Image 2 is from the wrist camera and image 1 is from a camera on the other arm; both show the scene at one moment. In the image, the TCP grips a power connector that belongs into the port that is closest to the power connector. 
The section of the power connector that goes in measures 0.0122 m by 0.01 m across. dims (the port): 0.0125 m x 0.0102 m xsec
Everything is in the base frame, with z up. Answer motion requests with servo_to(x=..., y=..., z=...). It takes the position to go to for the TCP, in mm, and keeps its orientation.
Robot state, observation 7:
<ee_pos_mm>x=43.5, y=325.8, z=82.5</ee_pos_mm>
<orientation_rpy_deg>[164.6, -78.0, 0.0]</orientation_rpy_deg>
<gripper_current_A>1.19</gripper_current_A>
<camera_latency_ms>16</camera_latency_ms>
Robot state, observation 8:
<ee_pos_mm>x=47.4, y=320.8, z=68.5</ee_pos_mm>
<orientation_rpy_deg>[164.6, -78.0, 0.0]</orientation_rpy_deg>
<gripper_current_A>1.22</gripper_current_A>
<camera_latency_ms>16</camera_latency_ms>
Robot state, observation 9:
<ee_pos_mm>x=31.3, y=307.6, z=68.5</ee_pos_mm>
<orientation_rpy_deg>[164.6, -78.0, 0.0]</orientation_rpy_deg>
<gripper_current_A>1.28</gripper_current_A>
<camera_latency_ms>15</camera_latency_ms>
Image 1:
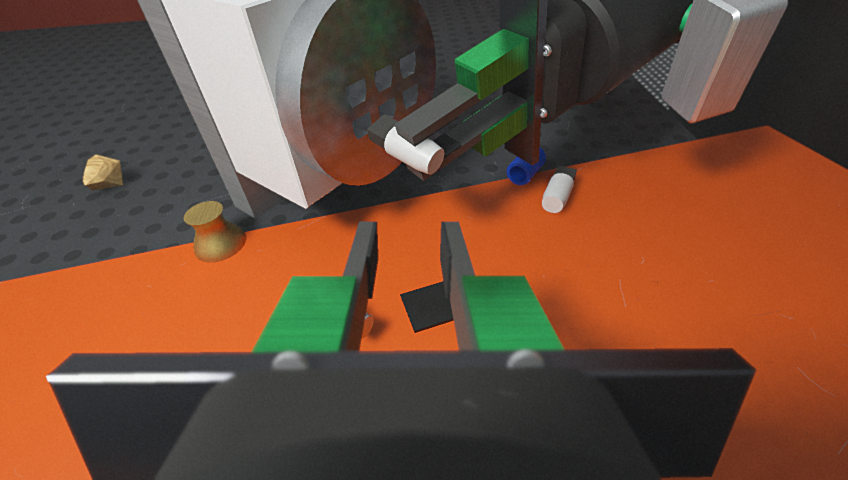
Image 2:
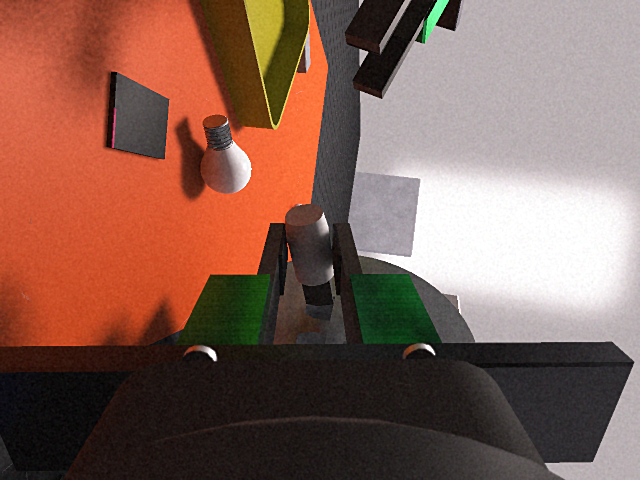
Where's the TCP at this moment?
x=31.3, y=307.6, z=68.5
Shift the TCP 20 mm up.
servo_to(x=31.3, y=307.6, z=88.5)
